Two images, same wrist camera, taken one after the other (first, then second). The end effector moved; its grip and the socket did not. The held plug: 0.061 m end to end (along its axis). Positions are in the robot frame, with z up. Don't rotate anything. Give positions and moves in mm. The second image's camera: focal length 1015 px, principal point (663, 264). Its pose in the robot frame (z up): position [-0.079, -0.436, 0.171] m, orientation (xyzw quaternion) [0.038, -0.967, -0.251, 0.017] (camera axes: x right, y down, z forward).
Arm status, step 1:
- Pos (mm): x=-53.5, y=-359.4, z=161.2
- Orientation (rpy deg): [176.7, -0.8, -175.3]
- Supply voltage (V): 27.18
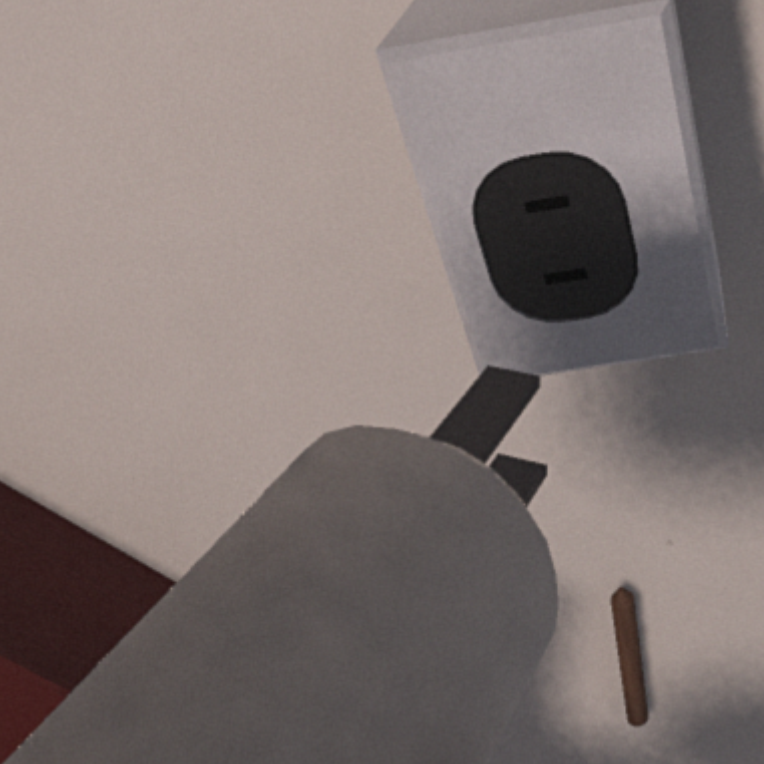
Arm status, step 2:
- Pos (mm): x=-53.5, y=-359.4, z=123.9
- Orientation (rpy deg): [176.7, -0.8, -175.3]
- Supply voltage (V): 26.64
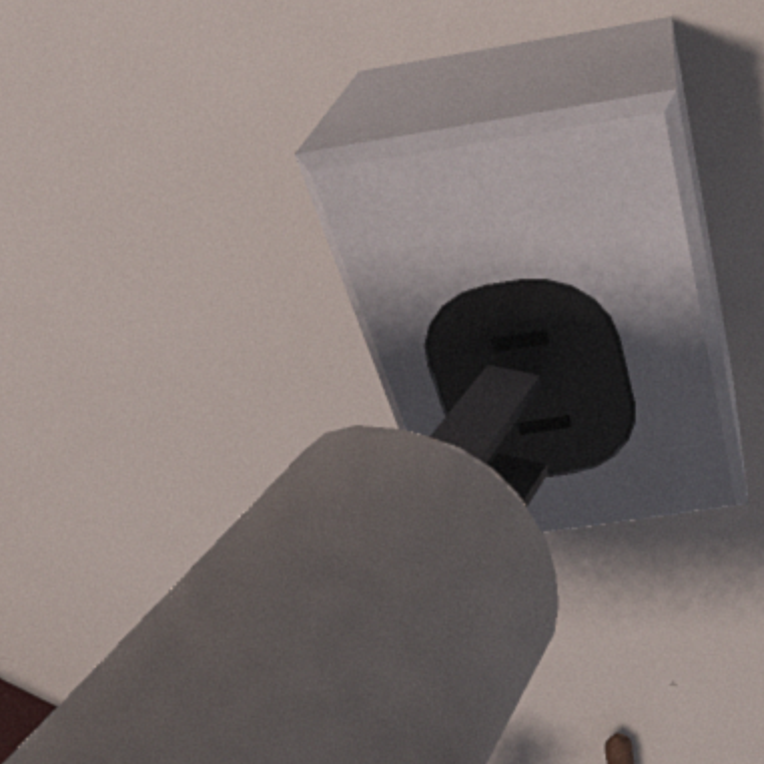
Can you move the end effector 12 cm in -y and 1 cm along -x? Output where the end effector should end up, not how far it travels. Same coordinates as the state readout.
x=-63.5, y=-479.4, z=123.9
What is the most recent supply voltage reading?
26.64 V
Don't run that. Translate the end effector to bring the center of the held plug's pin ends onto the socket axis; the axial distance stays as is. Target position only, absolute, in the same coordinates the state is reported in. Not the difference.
x=-54.1, y=-358.2, z=123.9
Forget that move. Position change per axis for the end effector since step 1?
x=0.0, y=0.0, z=-37.3
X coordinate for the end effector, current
-53.5
